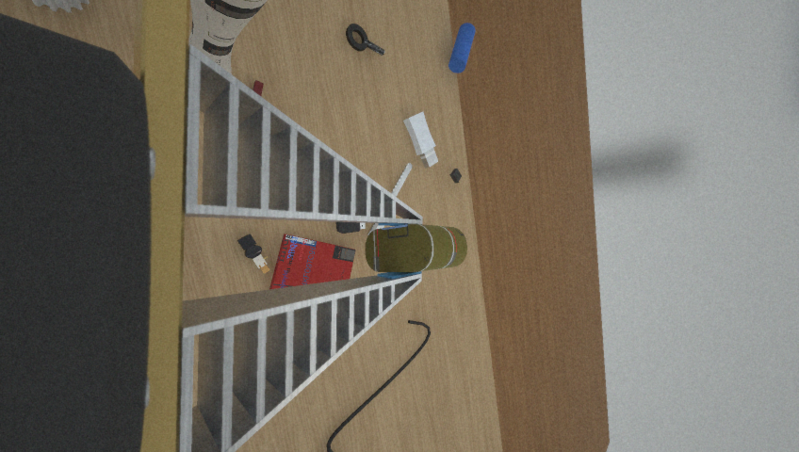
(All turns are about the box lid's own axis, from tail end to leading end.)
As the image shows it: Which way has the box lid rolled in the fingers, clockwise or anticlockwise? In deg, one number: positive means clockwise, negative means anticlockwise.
-6
